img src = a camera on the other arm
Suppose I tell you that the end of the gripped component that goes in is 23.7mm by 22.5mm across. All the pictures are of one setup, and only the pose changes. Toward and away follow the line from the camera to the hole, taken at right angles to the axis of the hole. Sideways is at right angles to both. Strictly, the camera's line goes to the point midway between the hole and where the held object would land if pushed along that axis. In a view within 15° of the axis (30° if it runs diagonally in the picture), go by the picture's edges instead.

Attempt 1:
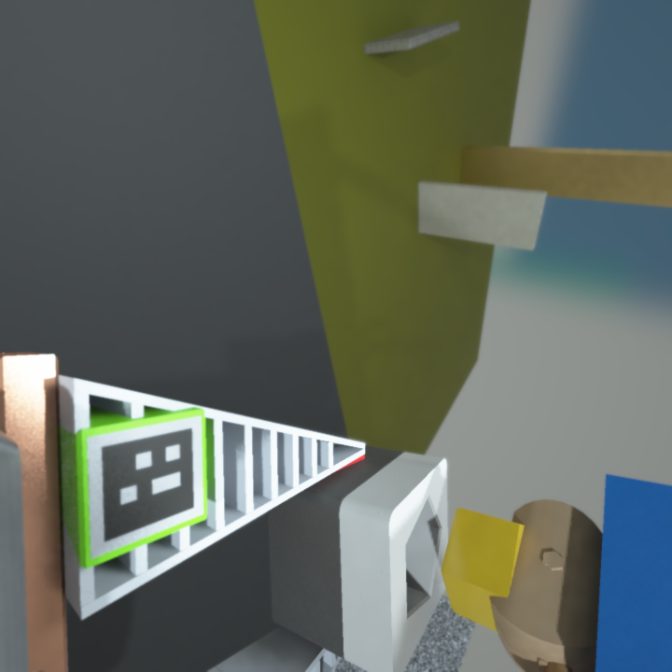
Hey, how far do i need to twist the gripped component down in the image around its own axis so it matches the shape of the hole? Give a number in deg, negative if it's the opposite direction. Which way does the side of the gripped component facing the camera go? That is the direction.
-26.2

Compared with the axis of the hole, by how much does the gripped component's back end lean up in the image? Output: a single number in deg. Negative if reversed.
-2.7

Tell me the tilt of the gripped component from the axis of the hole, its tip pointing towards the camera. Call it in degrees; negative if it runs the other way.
-3.4
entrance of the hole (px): (424, 555)
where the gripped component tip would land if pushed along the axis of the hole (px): (429, 544)

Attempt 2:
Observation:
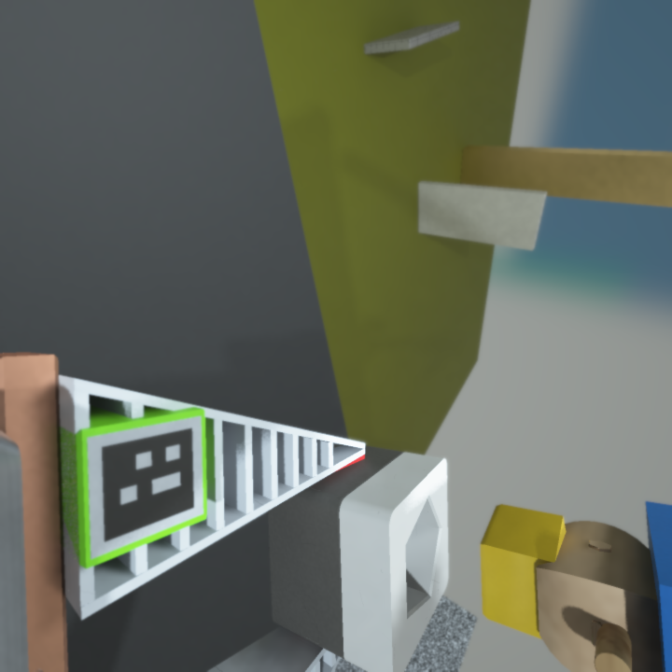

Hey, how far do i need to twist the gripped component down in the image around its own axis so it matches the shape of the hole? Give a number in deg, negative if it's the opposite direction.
6.9

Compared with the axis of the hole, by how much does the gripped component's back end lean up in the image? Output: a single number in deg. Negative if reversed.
0.6

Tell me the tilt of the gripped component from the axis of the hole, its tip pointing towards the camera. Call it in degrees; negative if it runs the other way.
-5.1
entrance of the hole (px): (424, 555)
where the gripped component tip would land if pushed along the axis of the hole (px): (427, 541)

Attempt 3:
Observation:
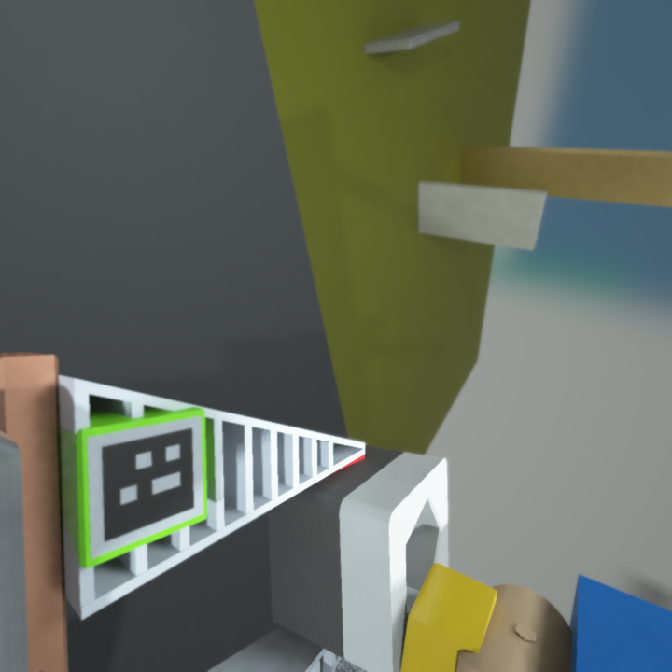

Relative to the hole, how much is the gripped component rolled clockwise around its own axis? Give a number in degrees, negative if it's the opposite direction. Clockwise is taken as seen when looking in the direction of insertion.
3.0

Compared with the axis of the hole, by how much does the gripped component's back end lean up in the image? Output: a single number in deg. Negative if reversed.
-7.0
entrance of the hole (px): (424, 555)
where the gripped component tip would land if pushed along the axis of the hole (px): (413, 615)

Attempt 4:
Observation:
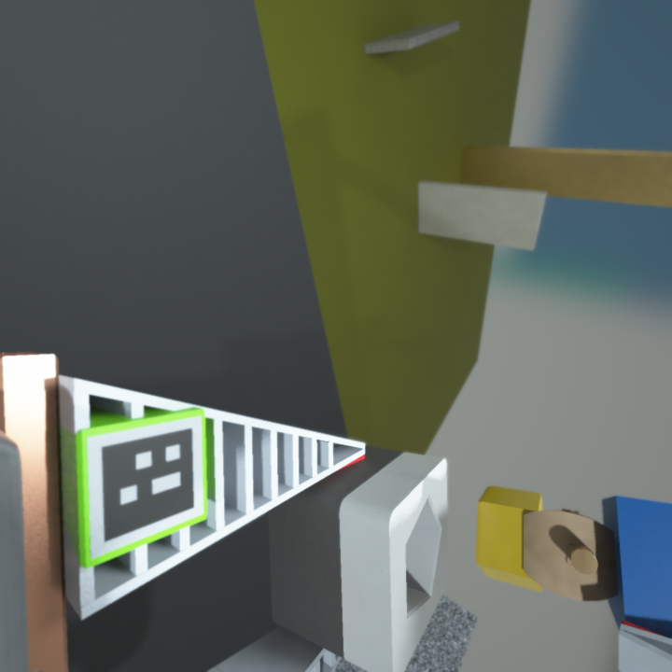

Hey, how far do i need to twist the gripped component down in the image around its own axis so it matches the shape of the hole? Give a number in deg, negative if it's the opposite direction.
23.4

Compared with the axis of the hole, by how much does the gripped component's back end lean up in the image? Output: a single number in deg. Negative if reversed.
2.3

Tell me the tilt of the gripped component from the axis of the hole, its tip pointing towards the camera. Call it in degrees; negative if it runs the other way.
0.7
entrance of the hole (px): (424, 555)
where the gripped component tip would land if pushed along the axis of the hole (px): (447, 520)

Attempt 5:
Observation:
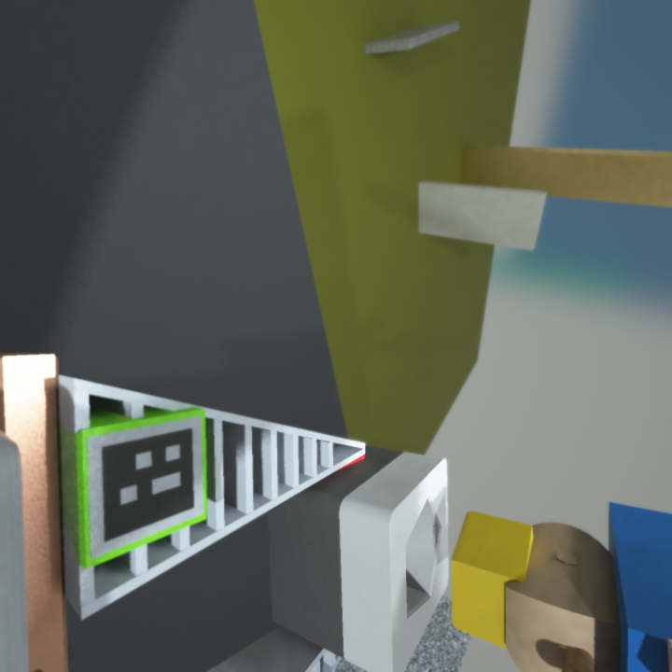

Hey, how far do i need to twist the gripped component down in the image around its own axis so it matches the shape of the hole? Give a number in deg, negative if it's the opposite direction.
0.0

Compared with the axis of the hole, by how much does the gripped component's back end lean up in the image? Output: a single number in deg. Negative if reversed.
-0.3

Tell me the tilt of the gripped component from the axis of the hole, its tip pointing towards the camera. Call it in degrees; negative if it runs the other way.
0.2
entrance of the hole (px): (424, 555)
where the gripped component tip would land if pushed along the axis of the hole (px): (424, 554)

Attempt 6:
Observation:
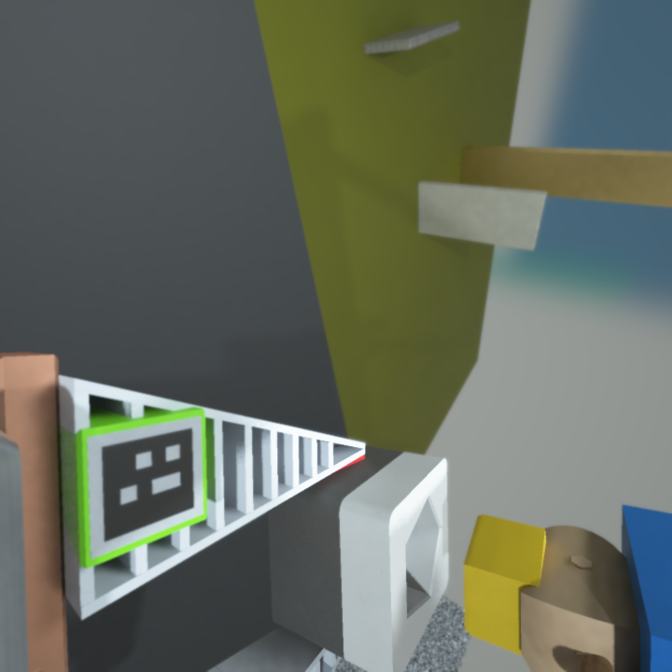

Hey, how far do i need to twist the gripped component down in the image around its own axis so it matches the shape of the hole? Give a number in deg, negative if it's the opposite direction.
0.0

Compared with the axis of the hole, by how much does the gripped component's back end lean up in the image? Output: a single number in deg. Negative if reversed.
0.0

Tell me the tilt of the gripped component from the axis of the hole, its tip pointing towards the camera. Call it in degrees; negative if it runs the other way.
0.0
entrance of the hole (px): (424, 555)
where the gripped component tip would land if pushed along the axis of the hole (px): (424, 555)

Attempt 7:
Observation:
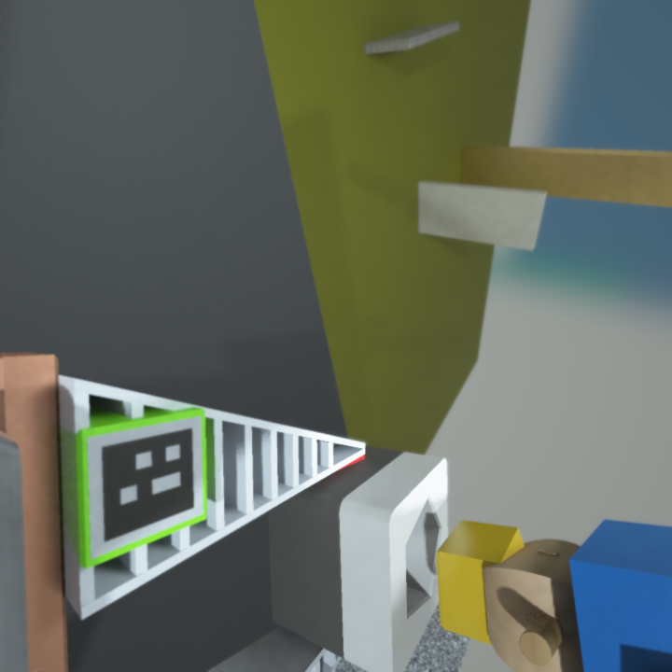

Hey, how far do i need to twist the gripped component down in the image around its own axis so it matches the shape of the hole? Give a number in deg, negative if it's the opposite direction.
15.5

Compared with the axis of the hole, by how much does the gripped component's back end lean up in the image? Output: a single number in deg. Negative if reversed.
4.4

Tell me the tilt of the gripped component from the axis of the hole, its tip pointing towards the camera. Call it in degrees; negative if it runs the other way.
-10.2
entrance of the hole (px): (424, 555)
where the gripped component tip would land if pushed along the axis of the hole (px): (424, 565)

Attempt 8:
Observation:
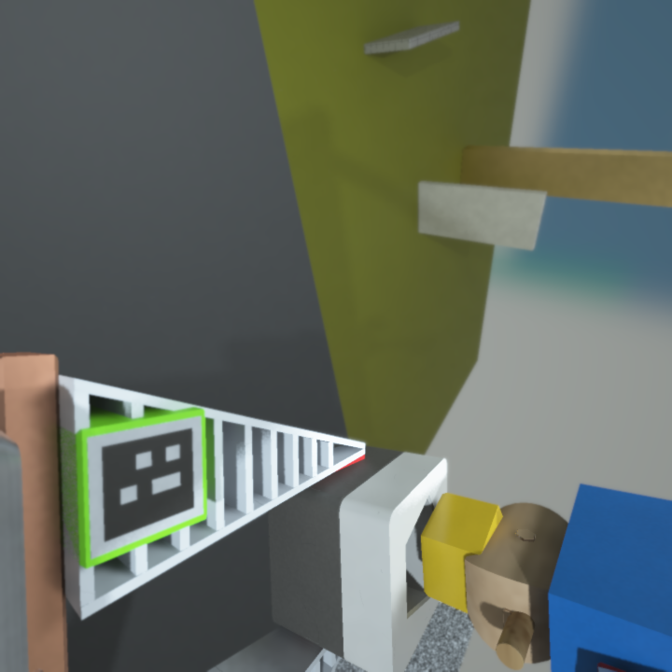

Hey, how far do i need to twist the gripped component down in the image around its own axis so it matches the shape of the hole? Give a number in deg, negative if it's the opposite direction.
-3.3

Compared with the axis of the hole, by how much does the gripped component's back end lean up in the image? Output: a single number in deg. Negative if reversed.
-2.3

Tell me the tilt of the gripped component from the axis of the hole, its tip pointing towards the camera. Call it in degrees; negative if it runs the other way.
-5.1
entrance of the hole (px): (424, 555)
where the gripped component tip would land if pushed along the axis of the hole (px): (431, 540)
